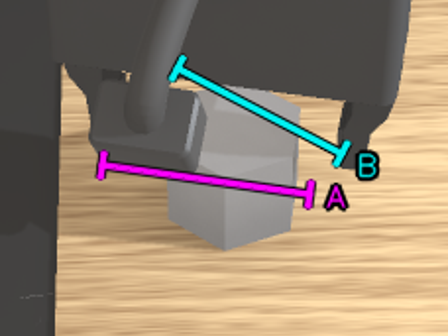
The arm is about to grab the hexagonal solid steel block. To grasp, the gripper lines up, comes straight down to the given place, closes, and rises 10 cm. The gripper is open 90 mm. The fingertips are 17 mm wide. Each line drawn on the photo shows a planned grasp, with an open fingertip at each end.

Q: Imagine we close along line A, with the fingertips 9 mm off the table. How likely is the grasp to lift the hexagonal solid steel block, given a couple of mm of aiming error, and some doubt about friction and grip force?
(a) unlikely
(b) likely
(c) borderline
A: b
